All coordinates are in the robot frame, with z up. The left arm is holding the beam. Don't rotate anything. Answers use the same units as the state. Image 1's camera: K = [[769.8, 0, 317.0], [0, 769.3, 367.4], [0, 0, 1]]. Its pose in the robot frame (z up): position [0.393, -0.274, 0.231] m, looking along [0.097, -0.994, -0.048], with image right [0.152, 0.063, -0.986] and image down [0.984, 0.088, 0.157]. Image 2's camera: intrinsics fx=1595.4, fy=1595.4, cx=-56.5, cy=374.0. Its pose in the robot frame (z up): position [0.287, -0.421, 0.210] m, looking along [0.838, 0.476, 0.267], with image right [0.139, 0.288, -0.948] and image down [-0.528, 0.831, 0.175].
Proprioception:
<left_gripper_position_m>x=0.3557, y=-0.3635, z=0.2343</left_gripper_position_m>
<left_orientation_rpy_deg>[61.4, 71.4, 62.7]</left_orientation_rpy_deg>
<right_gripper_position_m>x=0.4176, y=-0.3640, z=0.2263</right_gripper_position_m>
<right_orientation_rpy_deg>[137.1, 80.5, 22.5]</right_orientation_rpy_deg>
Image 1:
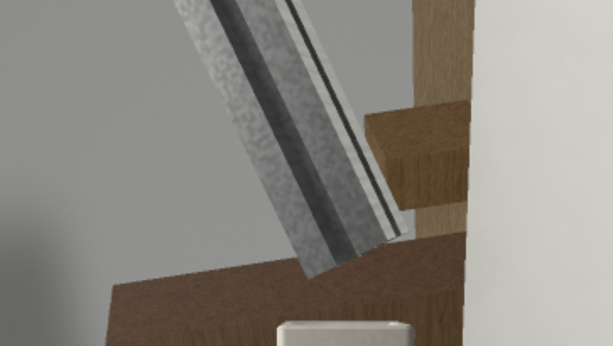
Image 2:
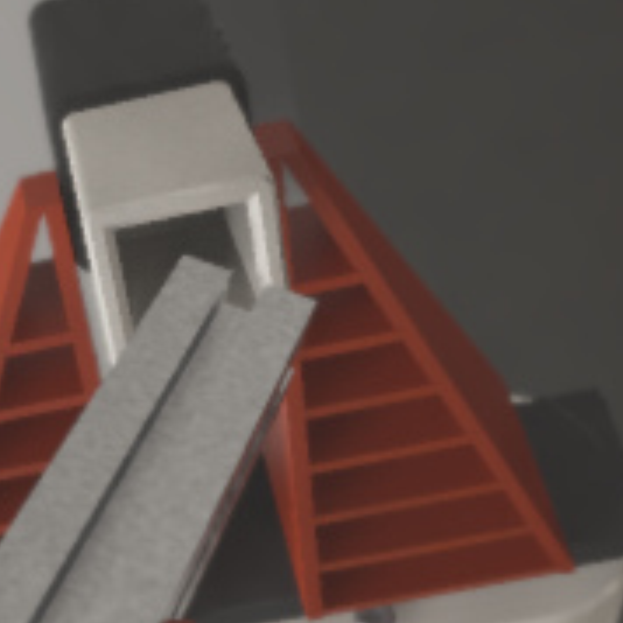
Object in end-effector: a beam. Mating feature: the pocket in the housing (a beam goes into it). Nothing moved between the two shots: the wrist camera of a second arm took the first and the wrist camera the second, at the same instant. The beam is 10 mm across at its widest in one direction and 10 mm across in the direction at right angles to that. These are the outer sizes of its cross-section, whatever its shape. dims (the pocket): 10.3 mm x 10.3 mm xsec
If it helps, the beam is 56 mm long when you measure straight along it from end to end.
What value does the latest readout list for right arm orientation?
[137.1, 80.5, 22.5]
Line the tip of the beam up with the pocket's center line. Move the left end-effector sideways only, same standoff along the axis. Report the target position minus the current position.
x=-0.0003, y=-0.0011, z=0.0017
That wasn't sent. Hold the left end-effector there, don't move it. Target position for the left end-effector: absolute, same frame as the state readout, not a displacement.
x=0.3557, y=-0.3635, z=0.2343
